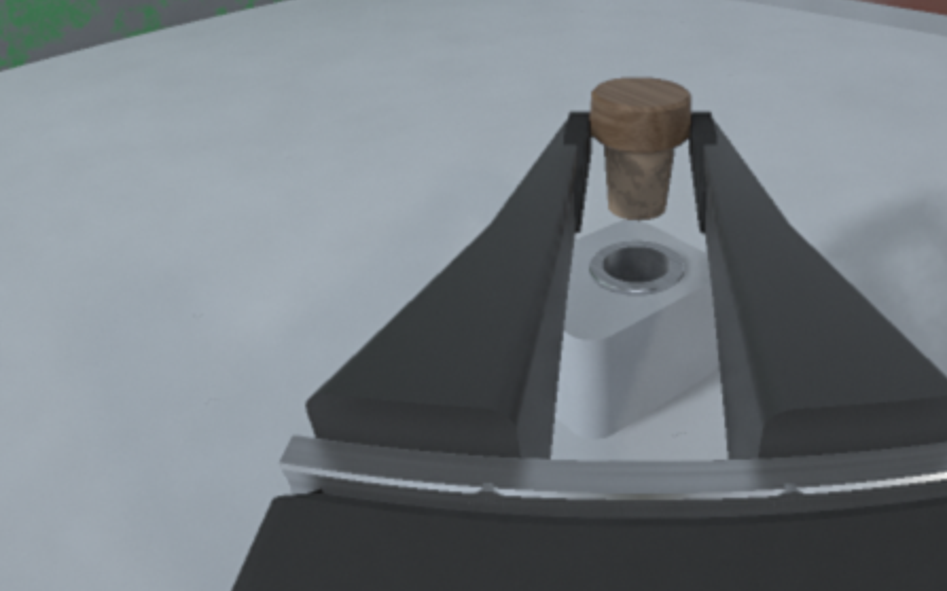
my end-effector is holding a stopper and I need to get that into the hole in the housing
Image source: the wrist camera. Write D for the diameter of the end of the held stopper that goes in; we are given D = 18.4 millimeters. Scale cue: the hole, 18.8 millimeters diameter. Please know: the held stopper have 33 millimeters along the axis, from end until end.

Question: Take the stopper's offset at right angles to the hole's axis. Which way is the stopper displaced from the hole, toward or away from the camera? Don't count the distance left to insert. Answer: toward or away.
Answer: away

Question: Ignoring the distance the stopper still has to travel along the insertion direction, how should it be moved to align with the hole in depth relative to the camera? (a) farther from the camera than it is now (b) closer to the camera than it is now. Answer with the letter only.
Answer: b

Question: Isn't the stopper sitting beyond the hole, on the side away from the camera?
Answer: Yes

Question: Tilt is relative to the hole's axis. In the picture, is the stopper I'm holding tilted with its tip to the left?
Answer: Yes

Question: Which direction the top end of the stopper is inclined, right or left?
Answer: It is inclined to the right.
